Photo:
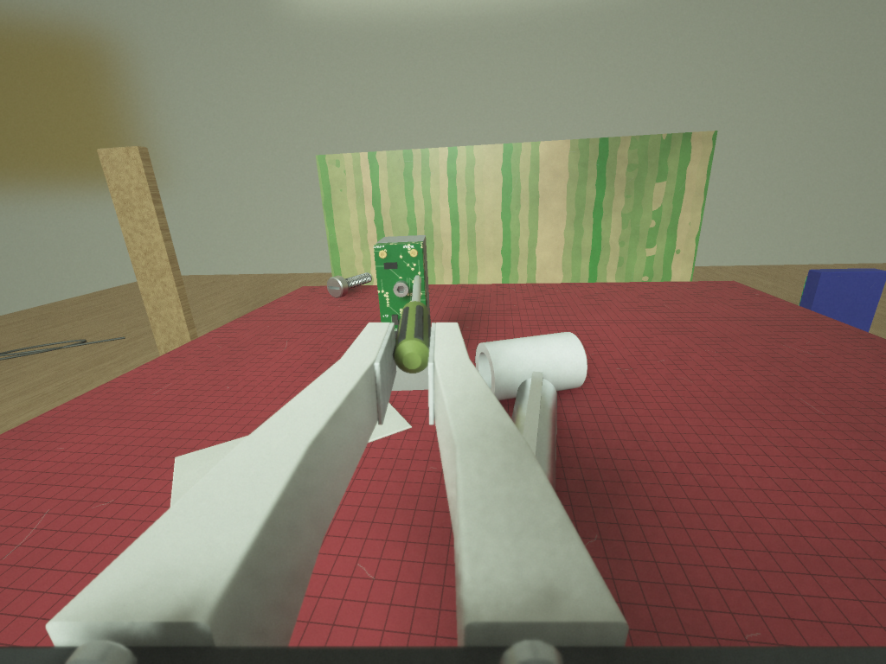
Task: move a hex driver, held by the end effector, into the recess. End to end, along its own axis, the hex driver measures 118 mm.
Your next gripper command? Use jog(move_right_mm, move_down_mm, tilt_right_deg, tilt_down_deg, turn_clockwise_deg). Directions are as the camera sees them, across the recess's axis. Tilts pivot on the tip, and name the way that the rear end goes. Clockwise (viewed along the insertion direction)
jog(-11.2, 9.1, -3, -1, -2)
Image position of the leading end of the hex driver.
(417, 278)
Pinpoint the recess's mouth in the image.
(400, 289)
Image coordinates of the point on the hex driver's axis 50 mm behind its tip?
(416, 301)
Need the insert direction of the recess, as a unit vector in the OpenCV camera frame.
[0.00, -0.33, 0.94]
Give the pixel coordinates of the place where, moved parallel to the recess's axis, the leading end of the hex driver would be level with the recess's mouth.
(418, 275)
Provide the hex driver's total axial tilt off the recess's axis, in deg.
3°
